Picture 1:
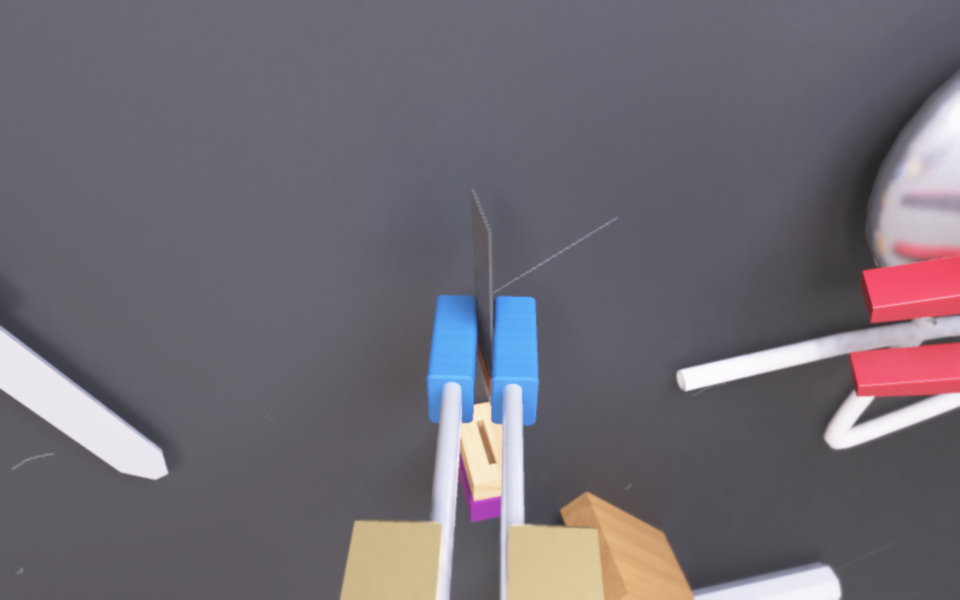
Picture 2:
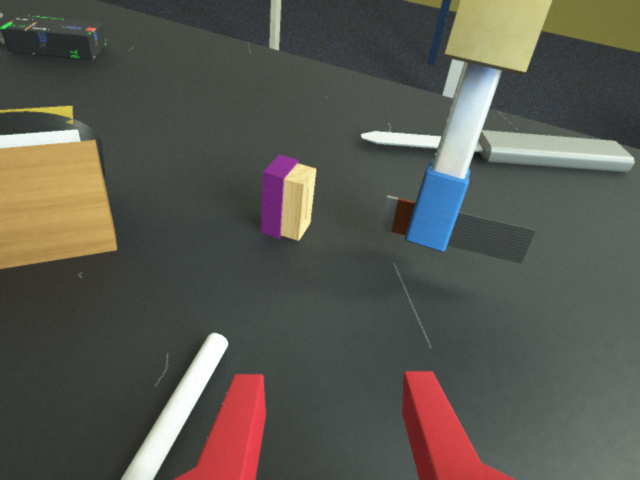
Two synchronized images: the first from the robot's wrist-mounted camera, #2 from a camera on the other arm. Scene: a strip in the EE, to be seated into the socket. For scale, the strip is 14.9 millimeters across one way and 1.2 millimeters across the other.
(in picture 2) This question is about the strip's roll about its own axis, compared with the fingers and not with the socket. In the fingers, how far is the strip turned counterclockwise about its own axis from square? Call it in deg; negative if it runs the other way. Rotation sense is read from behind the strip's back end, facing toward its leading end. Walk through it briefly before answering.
Across its leading end, its midline runs from [381, 228] to [387, 196]
Square in the fingers, that would run from [380, 231] to [388, 194]
So it's rolled about 15° counterclockwise
Answer: 15

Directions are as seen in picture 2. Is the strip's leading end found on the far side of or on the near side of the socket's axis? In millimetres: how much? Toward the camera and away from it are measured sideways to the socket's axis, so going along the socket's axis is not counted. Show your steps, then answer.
Picture 2: leading end at [384, 212], socket at [307, 205]
Picture 1: leading end at [485, 383], socket at [485, 440]
Let g be the gap along the axis, d the offset away from picture 2's camera, and s the offset downward in picture 2
s ≈ -5.5 mm
In picture 2 it looks 28.2 mm out along the axis: 0.97 g + 0.25 d = 28.2
In picture 1 it looks -0.2 mm across the axis (right is positive): -0.93 d + 0.36 s = -0.2
Solving: g = 29.6 mm, d = -1.9 mm
Answer: near side, 1.9 mm

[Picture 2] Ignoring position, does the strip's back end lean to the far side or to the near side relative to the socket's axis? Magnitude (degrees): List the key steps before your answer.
Leading end at [384, 212]
50 mm back along its center line: [523, 245]
If it were straight, that would be at [521, 252]
The difference has a component of 0.3 px to the far side
At about 0.56 px/mm, that's 0.3 / 0.56 = 0.5 mm
Its back end leans asin(0.5 / 50) = 1° that way, so its leading end points to the near side
Answer: far side, 1°

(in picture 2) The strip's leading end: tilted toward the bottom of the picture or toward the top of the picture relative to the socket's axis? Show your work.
Leading end at [384, 212]
50 mm back along its center line: [523, 245]
If it were straight, that would be at [521, 252]
The difference has a component of 7.3 px toward the top of the picture
At about 2.87 px/mm, that's 7.3 / 2.87 = 2.5 mm
Its back end leans asin(2.5 / 50) = 3° that way, so its leading end points toward the bottom of the picture
Answer: down
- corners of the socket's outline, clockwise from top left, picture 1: [475, 419], [482, 418], [496, 462], [488, 464]
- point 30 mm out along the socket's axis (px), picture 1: [486, 364]
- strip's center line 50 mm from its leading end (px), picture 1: [481, 217]
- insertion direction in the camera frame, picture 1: [0.00, 0.75, 0.66]
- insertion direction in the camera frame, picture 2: [-0.93, -0.29, 0.21]
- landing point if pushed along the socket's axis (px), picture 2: [310, 191]
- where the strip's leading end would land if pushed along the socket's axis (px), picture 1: [484, 457]
